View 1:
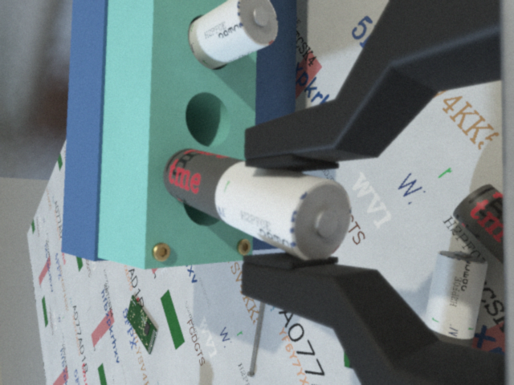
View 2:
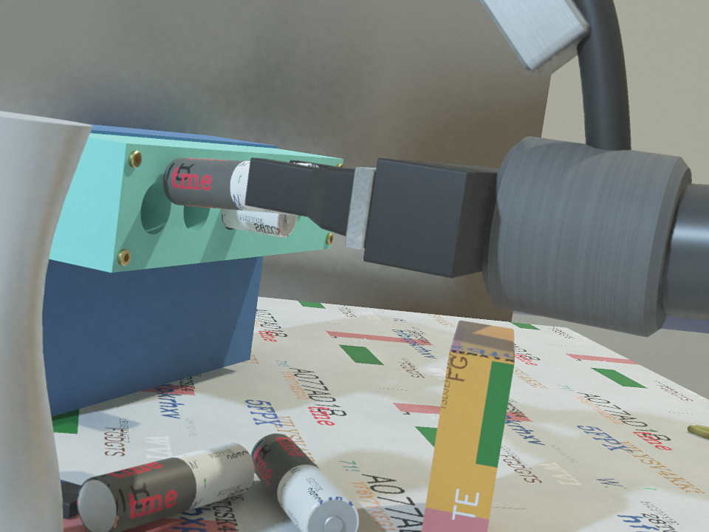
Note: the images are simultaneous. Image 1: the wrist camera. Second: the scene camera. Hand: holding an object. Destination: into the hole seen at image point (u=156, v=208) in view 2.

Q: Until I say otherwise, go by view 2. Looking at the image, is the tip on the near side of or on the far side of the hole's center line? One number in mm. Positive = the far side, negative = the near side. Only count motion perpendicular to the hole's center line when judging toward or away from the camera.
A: 6.6

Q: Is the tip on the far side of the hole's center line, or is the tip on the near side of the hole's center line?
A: far side

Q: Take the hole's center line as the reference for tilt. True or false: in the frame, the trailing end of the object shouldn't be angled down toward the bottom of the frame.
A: False

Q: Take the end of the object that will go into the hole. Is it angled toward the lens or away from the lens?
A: Away from the lens

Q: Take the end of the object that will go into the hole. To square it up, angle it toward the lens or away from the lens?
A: Toward the lens
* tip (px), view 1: [187, 174]
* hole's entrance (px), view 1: [206, 198]
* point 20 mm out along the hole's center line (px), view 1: [241, 197]
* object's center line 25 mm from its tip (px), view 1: [225, 187]
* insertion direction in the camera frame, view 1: [-0.68, 0.03, 0.74]
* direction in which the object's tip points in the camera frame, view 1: [-0.58, -0.19, 0.79]
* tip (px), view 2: [179, 181]
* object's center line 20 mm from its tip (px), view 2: [217, 184]
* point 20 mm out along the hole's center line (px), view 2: [200, 216]
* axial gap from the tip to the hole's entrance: 4.0 mm
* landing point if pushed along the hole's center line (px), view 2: [170, 180]
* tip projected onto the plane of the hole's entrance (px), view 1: [181, 175]

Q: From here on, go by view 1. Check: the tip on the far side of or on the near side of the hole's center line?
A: near side

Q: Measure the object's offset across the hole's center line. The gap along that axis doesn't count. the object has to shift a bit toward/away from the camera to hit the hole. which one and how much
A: away, 10.1 mm
